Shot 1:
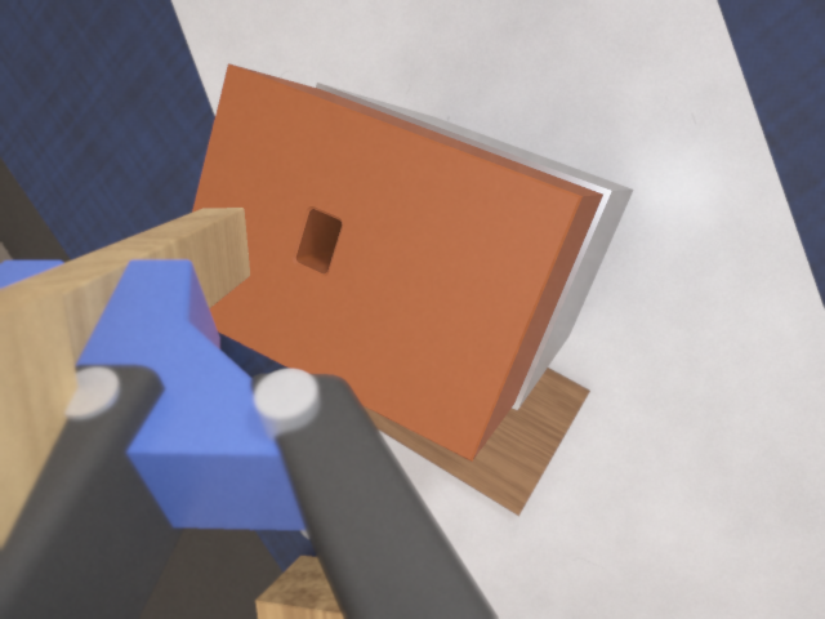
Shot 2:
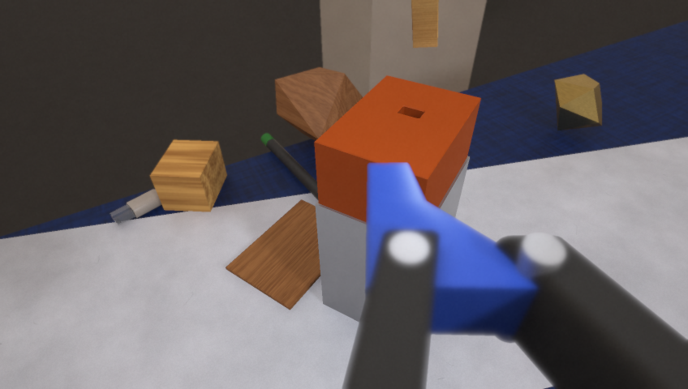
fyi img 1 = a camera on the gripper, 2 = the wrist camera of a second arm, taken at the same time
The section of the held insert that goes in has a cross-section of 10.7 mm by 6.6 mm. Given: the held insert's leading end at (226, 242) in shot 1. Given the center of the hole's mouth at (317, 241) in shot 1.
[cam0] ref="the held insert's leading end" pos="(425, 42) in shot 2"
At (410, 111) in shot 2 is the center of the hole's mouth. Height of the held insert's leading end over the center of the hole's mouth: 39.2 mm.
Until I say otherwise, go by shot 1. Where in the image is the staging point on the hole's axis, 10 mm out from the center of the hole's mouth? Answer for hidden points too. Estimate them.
(292, 245)

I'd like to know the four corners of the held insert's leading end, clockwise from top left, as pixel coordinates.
(201, 208), (244, 207), (250, 276), (209, 276)

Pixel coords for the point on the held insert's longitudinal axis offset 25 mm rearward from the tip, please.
(155, 284)

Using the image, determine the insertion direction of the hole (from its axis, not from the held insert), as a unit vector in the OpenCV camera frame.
[0.36, -0.17, 0.92]

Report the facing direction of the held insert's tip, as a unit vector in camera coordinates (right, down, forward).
[0.07, -0.29, 0.95]

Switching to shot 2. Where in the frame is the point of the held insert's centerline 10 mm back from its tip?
(425, 23)

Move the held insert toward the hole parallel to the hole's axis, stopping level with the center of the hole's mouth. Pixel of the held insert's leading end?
(416, 117)

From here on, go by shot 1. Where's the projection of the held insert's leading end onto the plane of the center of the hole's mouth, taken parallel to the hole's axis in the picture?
(342, 228)

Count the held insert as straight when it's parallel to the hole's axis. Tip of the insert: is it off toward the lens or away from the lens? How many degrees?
Away from the lens, 16°

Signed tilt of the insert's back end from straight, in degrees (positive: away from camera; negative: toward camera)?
-16°

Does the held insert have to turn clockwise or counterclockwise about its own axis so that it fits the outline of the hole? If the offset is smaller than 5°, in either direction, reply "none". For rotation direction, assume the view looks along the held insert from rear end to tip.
clockwise

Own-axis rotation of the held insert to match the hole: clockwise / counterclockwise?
clockwise

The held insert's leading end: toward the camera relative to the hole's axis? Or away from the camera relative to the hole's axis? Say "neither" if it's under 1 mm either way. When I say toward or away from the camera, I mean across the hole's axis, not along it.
toward

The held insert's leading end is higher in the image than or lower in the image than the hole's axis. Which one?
higher

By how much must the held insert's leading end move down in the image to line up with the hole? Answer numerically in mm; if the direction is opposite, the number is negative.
2.0

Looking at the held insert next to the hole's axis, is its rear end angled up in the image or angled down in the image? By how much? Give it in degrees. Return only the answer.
9° down

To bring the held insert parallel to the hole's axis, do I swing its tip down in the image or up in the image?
down

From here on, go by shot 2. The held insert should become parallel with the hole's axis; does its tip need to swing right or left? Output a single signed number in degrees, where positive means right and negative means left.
-6

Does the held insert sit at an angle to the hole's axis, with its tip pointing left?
no
